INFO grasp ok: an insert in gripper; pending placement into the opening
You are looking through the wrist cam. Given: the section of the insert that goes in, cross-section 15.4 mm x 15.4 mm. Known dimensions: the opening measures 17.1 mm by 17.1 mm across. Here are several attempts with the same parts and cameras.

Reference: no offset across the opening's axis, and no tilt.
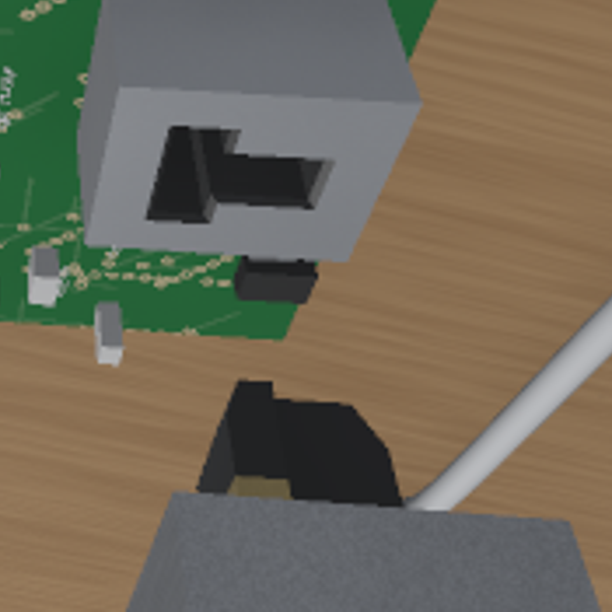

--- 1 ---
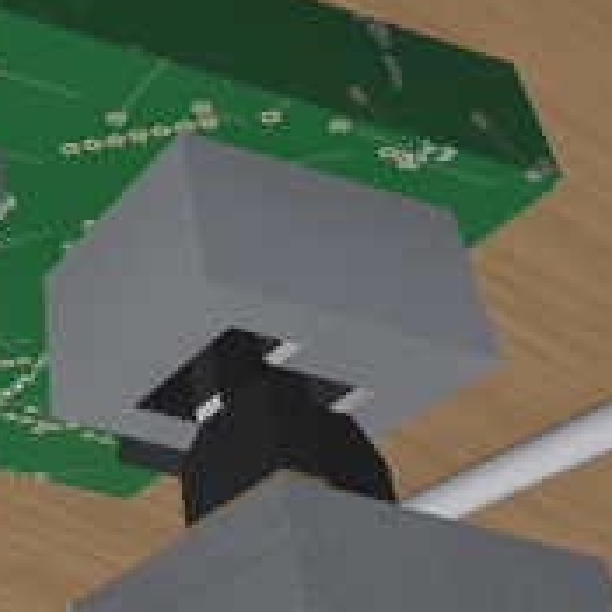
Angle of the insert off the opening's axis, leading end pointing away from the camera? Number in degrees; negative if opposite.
0

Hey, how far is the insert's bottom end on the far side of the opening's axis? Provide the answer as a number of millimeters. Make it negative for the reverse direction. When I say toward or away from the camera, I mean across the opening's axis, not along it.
-1.2

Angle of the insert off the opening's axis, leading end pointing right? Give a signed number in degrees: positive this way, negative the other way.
0

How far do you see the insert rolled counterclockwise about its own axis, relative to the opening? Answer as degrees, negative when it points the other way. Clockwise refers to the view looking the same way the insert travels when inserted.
-2

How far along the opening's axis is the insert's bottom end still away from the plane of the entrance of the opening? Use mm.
2.6 mm

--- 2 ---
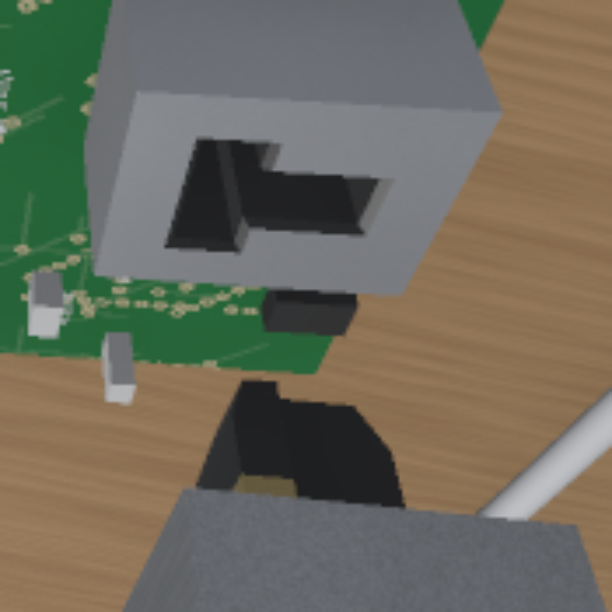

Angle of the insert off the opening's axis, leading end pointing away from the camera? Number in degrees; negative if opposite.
0

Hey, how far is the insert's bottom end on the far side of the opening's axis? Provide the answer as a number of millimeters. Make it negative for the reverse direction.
17.0

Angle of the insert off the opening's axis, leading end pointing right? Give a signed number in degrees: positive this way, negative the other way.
0

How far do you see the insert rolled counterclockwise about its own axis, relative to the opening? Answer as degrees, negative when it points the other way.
-2

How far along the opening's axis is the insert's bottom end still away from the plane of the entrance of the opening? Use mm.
11.4 mm

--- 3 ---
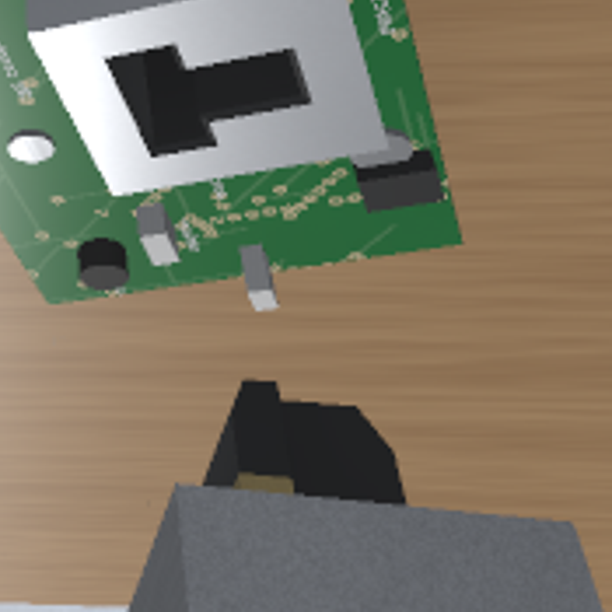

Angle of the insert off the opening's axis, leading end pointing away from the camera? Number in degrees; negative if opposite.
1

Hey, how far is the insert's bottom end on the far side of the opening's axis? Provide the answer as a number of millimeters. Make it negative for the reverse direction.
14.4

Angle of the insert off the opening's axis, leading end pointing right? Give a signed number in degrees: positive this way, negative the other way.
1

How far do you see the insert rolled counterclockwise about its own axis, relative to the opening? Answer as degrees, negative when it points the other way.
-24

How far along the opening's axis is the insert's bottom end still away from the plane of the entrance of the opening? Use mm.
26.5 mm

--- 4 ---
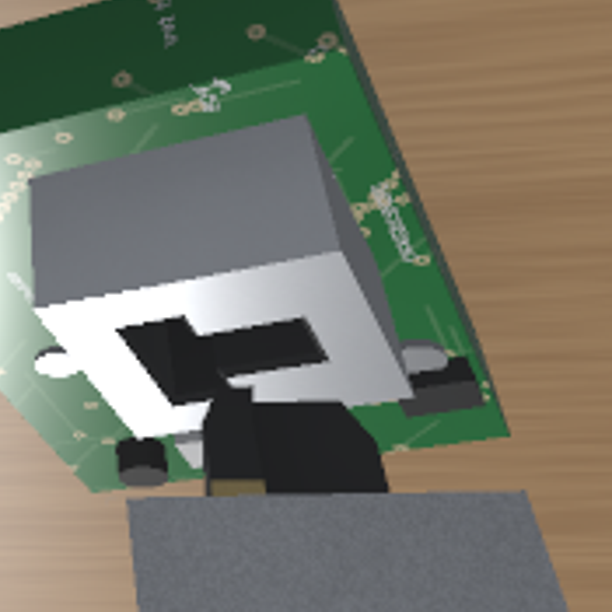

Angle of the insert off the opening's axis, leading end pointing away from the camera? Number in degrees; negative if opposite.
2

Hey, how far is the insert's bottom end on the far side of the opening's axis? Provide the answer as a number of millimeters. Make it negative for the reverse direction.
-5.4

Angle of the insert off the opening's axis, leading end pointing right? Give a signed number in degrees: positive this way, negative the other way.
-1

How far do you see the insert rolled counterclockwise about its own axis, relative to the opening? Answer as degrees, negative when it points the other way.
-17

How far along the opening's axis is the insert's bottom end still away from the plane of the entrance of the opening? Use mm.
8.6 mm

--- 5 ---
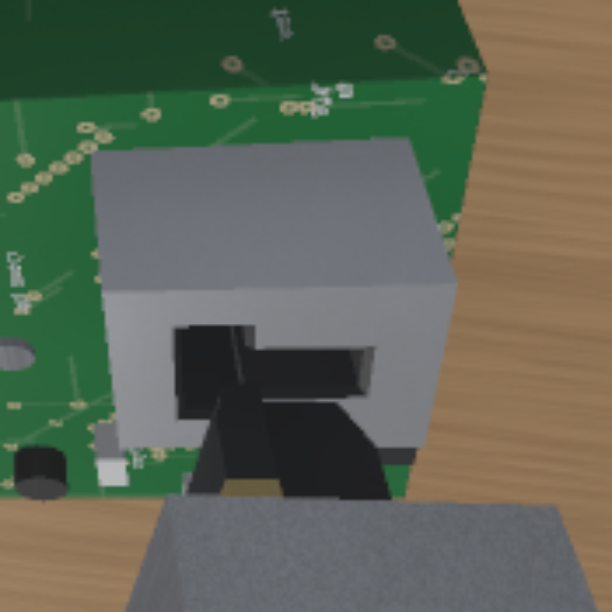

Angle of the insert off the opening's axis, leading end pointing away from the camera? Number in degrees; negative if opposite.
-1

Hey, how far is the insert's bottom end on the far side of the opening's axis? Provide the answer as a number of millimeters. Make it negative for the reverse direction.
0.4

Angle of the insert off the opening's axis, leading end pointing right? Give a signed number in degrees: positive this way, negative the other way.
-3

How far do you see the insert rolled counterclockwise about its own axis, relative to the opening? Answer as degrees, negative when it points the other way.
-10

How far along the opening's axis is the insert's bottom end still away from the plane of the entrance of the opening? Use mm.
3.4 mm

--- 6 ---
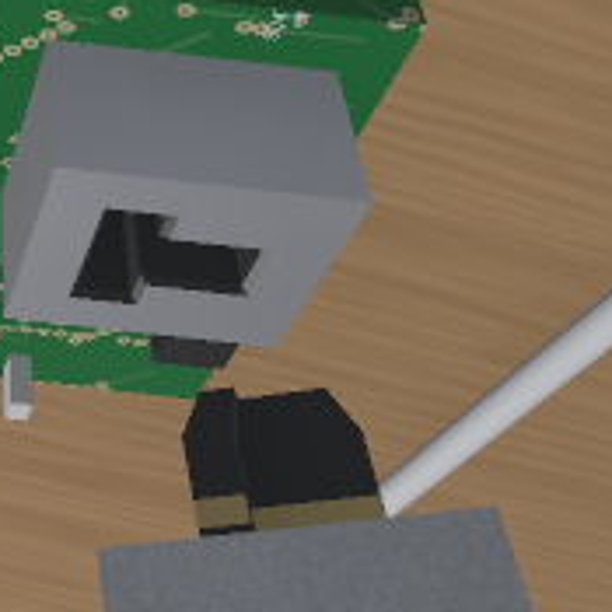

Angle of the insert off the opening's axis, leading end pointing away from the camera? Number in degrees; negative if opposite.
-4

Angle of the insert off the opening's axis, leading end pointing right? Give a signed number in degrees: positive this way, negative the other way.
-4

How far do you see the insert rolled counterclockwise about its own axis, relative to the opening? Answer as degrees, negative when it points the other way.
24

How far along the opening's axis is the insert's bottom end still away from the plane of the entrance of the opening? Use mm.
14.3 mm

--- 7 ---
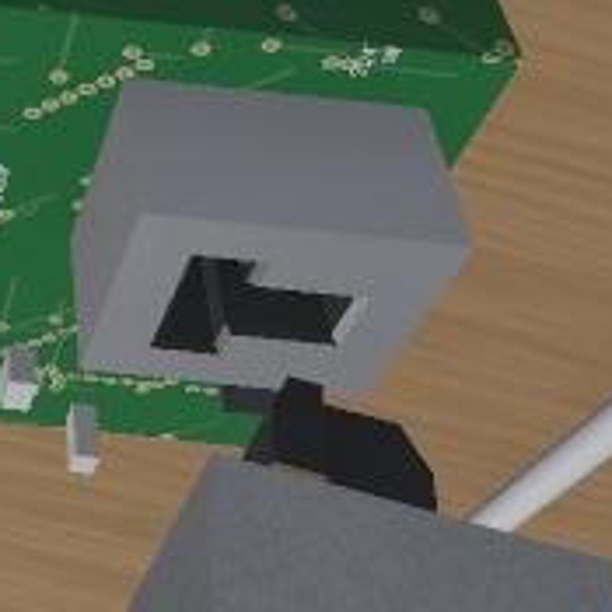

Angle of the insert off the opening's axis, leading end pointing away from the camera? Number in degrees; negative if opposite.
5

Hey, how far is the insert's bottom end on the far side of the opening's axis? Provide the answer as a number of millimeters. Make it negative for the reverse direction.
3.6

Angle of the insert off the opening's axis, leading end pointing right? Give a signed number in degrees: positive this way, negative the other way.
9

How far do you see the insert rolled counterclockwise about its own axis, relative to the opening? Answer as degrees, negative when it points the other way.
1

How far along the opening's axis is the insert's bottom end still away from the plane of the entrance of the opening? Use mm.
9.0 mm
